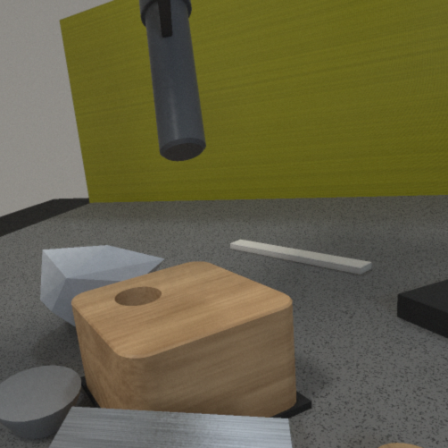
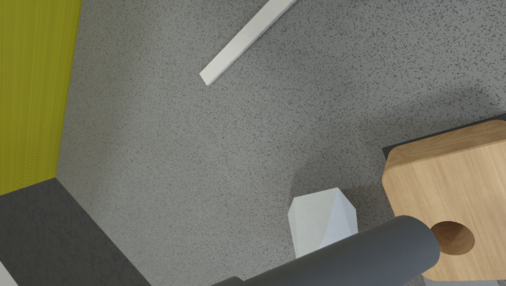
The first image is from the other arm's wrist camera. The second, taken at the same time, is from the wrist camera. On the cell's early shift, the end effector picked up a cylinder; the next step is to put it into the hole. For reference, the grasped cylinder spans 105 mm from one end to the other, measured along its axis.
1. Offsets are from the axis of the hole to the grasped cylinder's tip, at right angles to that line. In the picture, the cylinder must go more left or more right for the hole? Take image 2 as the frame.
More right
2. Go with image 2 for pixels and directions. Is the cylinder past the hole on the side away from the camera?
No
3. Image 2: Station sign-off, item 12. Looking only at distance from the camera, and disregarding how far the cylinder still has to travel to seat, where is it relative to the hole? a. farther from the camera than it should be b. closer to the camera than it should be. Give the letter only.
b
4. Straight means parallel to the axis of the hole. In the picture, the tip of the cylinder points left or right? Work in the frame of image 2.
right
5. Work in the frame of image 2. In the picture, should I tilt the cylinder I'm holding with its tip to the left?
Yes
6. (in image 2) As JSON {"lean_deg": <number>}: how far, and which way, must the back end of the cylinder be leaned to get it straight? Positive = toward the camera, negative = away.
{"lean_deg": -9}
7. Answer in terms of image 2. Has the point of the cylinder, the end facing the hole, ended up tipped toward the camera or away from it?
Away from it
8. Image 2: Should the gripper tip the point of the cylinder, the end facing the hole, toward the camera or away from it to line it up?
Toward the camera
